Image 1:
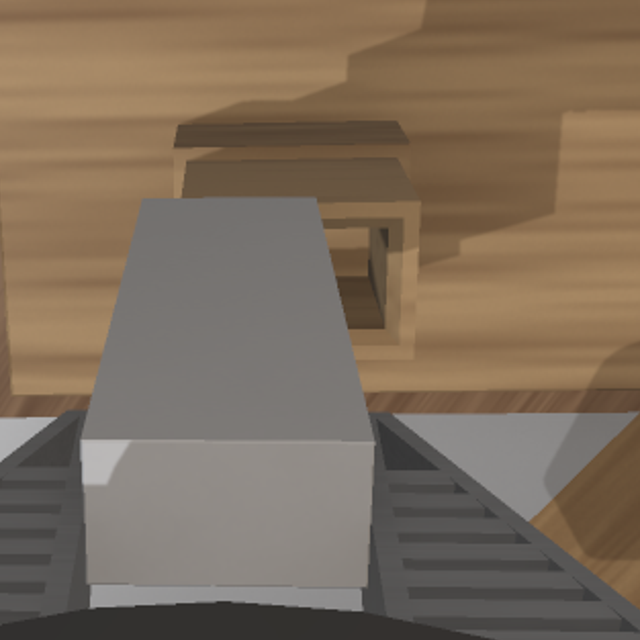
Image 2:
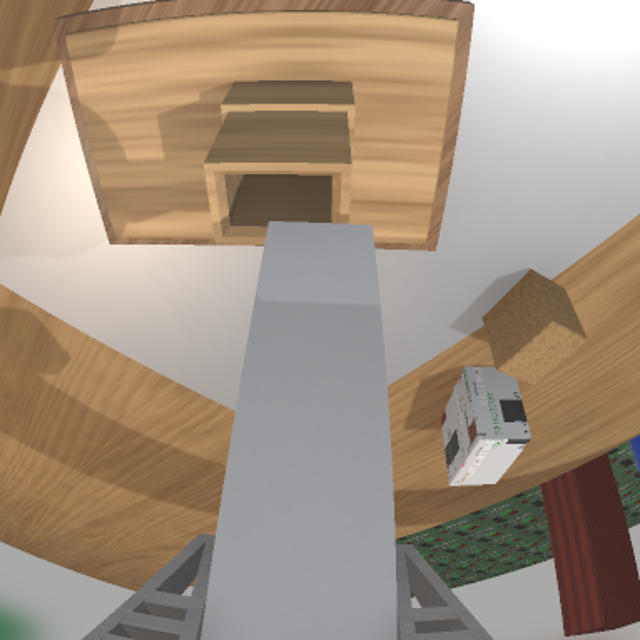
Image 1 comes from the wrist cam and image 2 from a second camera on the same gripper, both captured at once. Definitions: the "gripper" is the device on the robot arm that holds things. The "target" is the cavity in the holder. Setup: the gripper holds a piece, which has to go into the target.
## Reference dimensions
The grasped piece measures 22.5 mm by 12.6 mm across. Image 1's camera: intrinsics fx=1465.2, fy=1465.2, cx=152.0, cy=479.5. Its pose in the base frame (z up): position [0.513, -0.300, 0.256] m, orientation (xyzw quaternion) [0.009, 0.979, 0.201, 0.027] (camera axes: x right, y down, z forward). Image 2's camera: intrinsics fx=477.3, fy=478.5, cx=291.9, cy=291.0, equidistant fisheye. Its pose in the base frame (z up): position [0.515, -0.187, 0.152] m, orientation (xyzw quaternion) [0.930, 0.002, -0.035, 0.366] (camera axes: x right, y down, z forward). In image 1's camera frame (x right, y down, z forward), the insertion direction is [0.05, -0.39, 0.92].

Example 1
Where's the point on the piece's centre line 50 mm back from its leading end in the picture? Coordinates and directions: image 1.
(227, 368)
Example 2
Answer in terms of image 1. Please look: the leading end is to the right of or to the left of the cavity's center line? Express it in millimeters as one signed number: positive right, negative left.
-9.7
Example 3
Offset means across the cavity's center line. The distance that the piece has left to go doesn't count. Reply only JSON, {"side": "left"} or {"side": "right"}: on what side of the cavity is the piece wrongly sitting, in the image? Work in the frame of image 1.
{"side": "left"}
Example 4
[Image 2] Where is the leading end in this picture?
(319, 245)
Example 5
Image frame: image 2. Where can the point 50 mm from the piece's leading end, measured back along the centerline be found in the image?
(310, 446)
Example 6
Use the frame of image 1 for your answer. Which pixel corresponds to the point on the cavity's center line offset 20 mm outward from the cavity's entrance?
(305, 327)
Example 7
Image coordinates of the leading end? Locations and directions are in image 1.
(228, 245)
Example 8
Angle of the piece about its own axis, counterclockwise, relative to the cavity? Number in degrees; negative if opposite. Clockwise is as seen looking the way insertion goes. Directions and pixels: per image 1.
-0.9
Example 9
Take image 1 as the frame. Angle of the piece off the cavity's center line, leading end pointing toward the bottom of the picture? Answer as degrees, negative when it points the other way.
0.0
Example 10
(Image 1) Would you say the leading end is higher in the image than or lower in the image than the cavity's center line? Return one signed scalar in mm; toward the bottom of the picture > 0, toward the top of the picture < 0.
-6.6
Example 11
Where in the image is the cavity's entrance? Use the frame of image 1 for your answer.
(298, 283)
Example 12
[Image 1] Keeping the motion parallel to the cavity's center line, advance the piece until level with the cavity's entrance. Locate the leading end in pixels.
(228, 235)
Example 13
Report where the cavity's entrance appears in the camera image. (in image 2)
(278, 205)
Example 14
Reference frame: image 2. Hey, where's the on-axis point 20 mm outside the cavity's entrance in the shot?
(269, 262)
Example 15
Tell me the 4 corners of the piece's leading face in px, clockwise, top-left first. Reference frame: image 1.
(142, 197), (316, 197), (313, 291), (144, 291)
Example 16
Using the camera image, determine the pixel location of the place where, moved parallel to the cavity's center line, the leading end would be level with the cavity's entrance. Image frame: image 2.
(320, 231)
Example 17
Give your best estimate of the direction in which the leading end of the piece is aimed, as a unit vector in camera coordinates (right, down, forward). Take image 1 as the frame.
[0.05, -0.39, 0.92]
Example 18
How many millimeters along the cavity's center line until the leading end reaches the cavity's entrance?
5.3 mm
